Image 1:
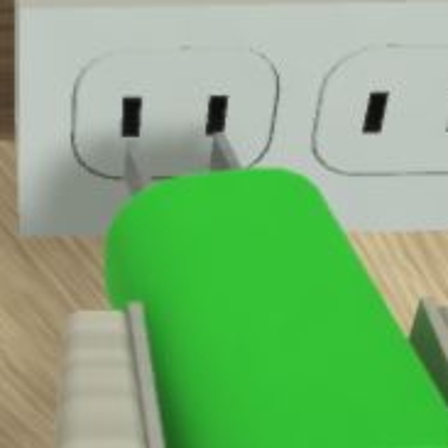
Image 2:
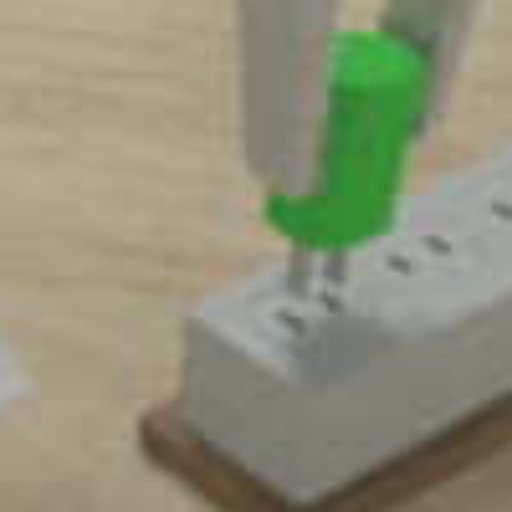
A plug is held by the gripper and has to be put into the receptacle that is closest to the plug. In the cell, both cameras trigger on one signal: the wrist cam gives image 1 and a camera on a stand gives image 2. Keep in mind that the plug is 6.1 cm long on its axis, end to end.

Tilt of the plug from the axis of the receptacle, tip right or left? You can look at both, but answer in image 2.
left
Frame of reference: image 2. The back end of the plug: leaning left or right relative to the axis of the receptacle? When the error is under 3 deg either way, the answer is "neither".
right
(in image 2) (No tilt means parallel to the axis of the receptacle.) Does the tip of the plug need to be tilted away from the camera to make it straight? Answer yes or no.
yes
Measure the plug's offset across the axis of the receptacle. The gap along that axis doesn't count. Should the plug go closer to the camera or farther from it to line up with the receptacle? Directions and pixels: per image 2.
Farther
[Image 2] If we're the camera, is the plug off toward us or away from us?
toward us
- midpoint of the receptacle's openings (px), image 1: (173, 116)
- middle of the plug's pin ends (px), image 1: (172, 152)
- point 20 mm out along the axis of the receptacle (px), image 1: (196, 207)
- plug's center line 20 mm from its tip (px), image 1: (215, 250)
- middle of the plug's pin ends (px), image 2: (312, 290)
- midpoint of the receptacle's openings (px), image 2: (310, 310)
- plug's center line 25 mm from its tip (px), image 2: (330, 197)
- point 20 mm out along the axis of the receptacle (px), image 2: (317, 241)
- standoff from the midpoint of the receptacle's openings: 7 mm
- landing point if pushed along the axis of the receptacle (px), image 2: (310, 314)
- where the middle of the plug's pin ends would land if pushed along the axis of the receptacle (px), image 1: (165, 121)
